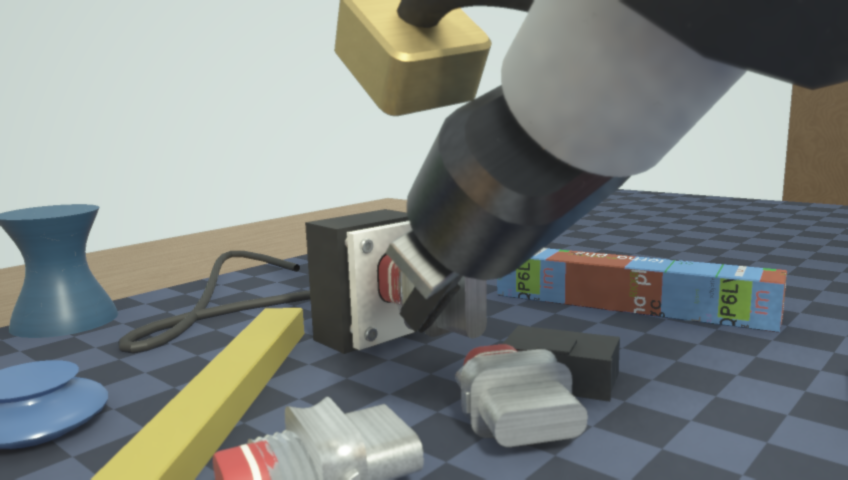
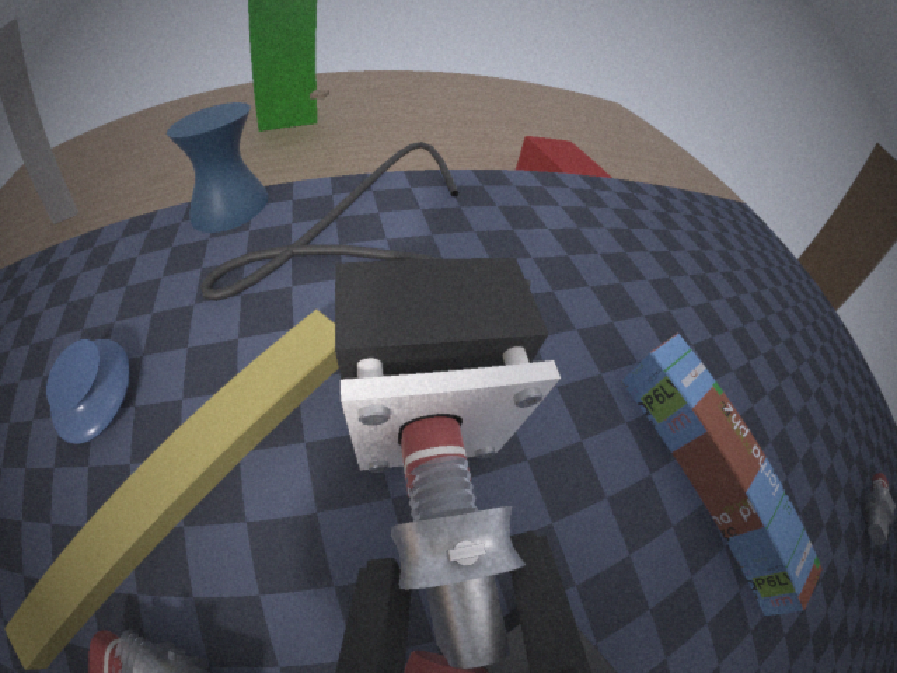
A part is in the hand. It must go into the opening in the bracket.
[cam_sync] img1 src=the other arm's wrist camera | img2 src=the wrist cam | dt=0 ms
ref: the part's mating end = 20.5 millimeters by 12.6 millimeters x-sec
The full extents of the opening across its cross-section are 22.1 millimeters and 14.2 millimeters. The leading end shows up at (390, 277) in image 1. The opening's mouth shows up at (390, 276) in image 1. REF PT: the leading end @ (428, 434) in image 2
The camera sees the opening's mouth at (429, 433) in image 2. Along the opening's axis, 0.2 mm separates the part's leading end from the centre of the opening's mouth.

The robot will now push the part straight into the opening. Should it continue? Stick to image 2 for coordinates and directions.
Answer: Yes. It's lined up and straight, so guide it straight in.

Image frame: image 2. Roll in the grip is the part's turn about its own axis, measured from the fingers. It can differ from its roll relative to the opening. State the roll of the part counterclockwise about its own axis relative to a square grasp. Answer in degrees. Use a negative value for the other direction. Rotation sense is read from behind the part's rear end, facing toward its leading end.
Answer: -19
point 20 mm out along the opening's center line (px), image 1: (423, 285)
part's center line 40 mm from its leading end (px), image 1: (458, 295)
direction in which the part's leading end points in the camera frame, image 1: [-0.67, -0.14, 0.73]
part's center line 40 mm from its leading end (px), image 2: (461, 609)
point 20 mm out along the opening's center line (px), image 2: (444, 518)
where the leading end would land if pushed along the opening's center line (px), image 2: (428, 433)
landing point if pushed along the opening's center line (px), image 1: (390, 277)

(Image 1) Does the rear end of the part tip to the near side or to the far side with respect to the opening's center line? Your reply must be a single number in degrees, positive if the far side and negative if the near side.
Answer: 0
